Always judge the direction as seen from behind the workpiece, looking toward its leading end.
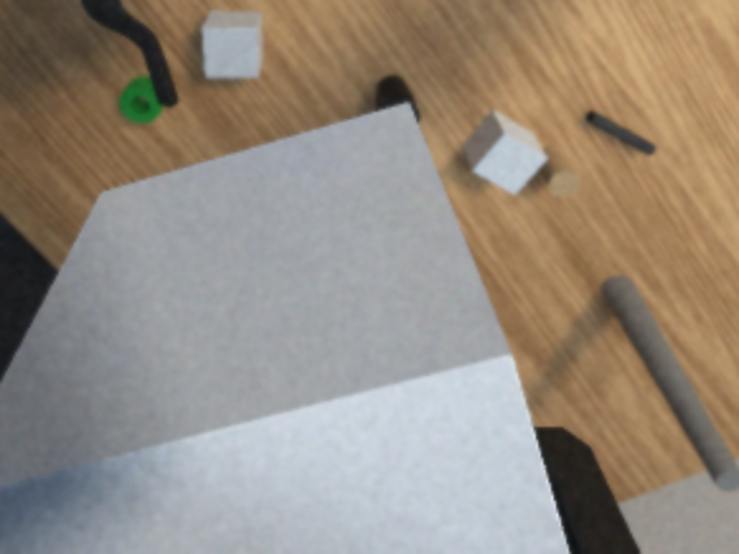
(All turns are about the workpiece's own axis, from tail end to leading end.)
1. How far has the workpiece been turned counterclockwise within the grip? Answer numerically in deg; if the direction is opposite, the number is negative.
+18
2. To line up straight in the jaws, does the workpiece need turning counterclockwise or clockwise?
Clockwise
